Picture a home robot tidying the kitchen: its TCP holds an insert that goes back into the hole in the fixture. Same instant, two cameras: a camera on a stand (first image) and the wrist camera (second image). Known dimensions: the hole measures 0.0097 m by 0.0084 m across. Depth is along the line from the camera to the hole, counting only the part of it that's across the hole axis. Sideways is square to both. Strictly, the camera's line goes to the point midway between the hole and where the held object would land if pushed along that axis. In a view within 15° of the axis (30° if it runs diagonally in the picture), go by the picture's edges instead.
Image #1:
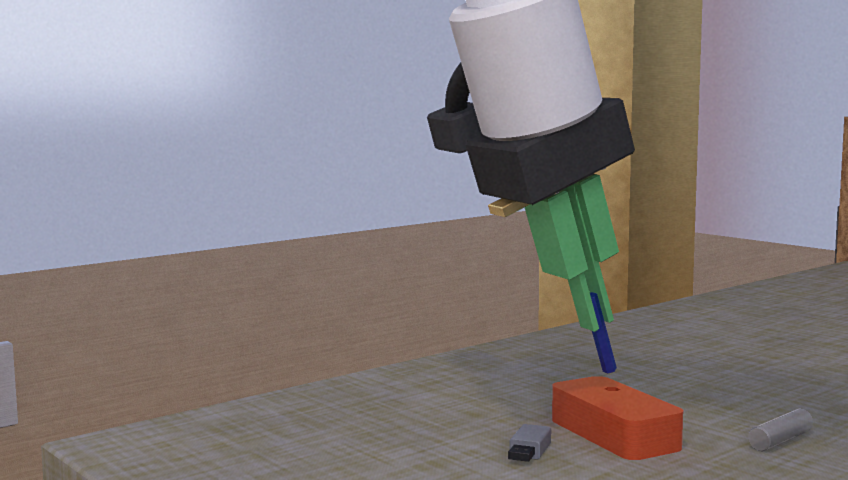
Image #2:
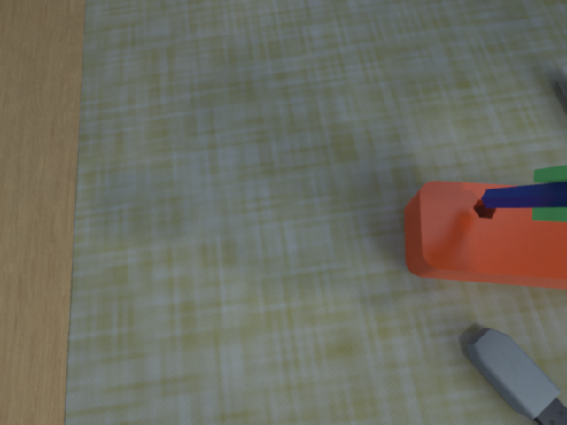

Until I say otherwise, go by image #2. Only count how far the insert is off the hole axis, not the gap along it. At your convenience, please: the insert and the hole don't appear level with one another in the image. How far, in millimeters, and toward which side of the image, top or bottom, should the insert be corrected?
Toward the bottom, 2 mm
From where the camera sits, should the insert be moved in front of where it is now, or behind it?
behind
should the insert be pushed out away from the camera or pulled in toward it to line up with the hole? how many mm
pushed out away from the camera, 2 mm
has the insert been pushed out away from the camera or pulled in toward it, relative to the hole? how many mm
pulled in toward the camera, 2 mm
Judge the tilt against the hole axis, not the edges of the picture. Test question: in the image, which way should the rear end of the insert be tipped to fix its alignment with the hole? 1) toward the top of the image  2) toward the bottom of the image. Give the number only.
1
